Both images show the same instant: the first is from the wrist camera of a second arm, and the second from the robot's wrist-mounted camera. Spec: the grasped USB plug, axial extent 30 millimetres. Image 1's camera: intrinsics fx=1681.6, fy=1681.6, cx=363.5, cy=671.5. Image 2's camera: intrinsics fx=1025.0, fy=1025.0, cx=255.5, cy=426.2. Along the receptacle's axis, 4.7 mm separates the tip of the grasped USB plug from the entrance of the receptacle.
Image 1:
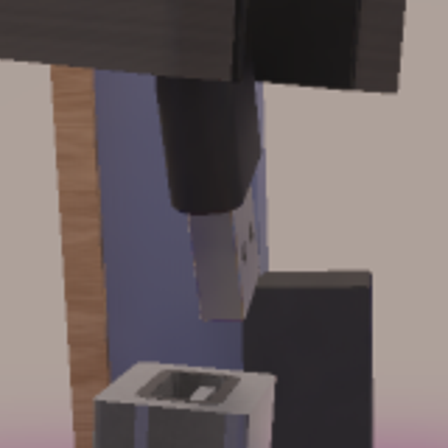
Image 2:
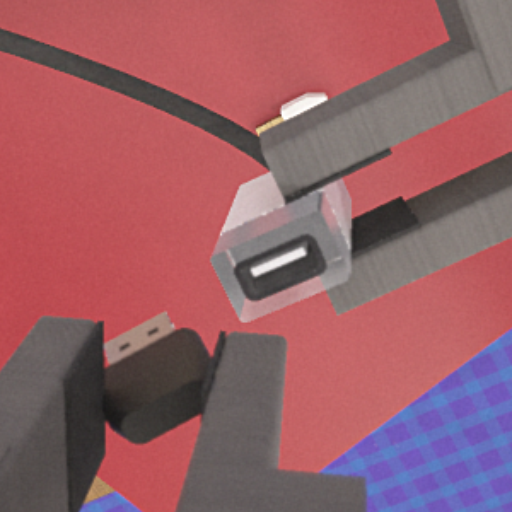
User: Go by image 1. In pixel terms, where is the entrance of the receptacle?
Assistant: x=190, y=386

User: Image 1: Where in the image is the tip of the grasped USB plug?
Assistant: x=231, y=297

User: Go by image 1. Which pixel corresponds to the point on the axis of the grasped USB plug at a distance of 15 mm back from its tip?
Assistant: x=214, y=152

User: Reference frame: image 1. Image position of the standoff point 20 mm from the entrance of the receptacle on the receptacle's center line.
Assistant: x=202, y=151

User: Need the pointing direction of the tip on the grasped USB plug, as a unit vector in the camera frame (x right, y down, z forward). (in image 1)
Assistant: [0.06, 0.81, 0.59]

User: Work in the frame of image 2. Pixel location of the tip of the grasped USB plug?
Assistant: x=140, y=337

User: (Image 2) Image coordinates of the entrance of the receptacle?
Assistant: x=280, y=268

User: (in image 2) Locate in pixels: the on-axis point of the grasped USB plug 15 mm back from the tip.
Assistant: x=153, y=372

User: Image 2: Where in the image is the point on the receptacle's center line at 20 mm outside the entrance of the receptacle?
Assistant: x=271, y=311

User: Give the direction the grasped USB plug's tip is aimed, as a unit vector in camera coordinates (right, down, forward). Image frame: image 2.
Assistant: [-0.23, -0.44, 0.87]

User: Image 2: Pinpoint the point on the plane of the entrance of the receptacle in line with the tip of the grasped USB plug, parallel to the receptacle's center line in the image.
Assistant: x=145, y=327

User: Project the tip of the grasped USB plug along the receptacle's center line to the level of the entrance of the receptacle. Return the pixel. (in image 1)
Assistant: x=228, y=343

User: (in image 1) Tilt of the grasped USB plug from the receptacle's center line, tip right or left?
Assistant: Right

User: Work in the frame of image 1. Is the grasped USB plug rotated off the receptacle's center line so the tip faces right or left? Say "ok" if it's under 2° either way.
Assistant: Right

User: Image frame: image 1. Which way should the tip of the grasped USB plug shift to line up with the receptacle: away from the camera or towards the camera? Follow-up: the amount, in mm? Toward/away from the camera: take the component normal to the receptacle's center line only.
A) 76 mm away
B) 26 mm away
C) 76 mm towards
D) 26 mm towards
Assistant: D

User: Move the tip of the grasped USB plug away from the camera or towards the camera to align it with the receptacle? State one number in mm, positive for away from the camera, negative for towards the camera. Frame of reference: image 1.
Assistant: -26

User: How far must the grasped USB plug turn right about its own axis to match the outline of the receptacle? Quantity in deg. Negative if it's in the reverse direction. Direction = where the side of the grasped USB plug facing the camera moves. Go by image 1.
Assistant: 0

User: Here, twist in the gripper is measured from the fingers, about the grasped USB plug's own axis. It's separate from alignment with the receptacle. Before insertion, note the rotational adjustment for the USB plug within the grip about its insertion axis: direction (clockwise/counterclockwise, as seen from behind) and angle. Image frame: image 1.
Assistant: Clockwise, 28°

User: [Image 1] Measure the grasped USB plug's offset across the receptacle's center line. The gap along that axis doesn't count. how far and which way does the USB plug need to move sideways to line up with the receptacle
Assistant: 3 mm left

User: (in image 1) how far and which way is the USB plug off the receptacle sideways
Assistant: 3 mm right

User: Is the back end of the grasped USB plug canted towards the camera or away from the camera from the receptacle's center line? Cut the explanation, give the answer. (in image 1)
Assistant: Towards

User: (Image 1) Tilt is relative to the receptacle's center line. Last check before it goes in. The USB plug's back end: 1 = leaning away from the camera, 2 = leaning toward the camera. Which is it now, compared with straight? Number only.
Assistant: 2

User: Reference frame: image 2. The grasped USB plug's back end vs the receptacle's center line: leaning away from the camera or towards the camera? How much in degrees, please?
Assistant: 7° towards

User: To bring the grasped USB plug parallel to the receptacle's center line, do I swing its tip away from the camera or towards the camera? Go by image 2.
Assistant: Towards
